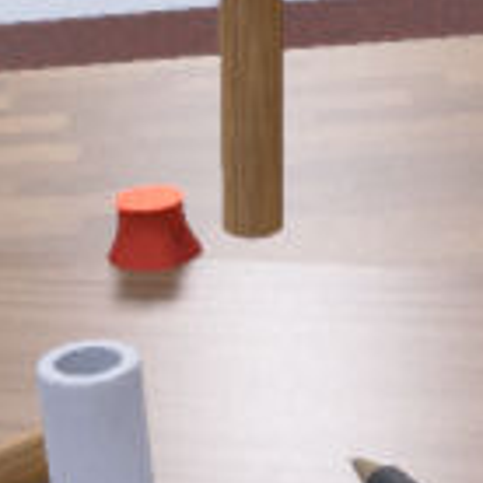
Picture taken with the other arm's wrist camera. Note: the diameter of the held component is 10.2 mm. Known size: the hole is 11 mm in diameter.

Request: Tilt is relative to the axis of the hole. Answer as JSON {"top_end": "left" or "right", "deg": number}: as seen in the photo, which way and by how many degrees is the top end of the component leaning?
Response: {"top_end": "right", "deg": 3.7}
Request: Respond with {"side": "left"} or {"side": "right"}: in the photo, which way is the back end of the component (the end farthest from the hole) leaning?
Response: {"side": "right"}
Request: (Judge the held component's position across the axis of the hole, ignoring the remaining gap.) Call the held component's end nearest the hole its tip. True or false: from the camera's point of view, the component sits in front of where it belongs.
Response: False
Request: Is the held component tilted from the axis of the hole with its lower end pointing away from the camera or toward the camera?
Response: Away
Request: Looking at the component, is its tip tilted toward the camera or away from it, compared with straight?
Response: away
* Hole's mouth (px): [87, 361]
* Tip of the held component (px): [252, 225]
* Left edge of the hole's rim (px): [53, 364]
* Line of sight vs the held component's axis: 64.5°
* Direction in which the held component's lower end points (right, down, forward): [0.04, 0.91, 0.42]
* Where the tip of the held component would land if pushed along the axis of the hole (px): [257, 286]
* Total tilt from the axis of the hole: 6.6°
